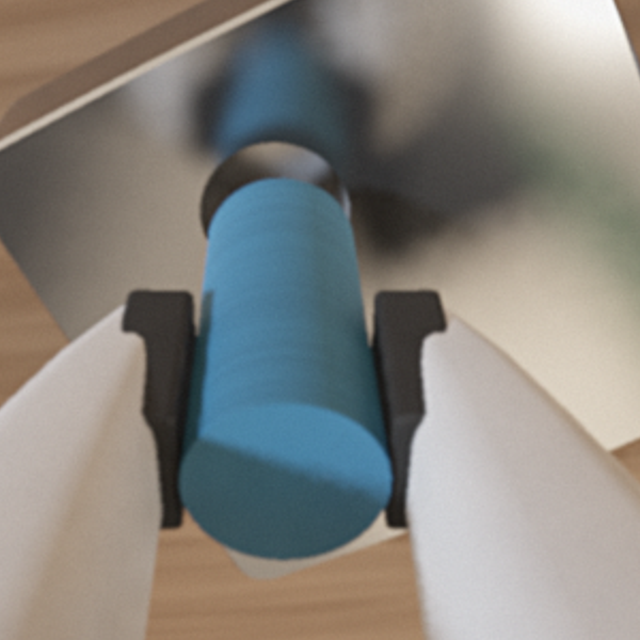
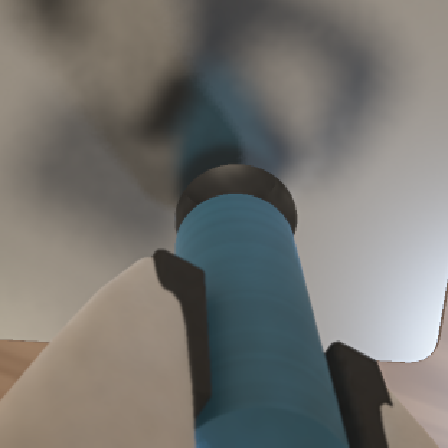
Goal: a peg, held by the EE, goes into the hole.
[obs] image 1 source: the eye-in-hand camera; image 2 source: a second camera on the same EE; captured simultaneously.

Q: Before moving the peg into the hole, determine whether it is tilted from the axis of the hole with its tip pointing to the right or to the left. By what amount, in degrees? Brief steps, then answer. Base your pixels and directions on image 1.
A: Tip at (280, 245)
30 mm back along its center line: (283, 399)
If it were straight, that would be at (279, 399)
The difference has a component of 3.9 px to the right
At about 11.17 px/mm, that's 3.9 / 11.17 = 0.3 mm
Its rear end leans asin(0.3 / 30) = 1° that way, so its tip points to the left
So: left, 1°
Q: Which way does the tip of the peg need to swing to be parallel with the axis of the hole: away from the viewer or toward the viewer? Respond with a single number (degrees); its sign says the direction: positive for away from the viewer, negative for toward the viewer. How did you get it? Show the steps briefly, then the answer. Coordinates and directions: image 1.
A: Tip at (280, 245)
30 mm back along its center line: (283, 399)
If it were straight, that would be at (279, 399)
The difference has a component of 0.1 px away from the viewer
At about 8.93 px/mm, that's 0.1 / 8.93 = 0.0 mm
Its rear end leans asin(0.0 / 30) = 0° that way
So: 0
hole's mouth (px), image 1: (274, 213)
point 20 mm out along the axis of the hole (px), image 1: (272, 294)
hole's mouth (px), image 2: (235, 220)
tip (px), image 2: (234, 248)
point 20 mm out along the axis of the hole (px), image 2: (246, 296)
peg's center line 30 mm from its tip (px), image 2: (251, 394)
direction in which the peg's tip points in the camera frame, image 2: [0.02, -0.25, 0.97]
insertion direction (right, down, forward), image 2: [0.01, -0.26, 0.97]
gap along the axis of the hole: 8.8 mm
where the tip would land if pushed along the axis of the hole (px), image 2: (230, 218)
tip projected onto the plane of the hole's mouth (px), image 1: (281, 212)
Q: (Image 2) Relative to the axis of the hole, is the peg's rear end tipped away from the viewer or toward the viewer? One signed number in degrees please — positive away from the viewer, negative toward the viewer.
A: 0
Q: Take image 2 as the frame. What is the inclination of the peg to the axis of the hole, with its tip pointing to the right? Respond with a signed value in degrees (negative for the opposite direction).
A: 1
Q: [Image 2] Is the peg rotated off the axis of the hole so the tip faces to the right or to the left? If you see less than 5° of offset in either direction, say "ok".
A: ok
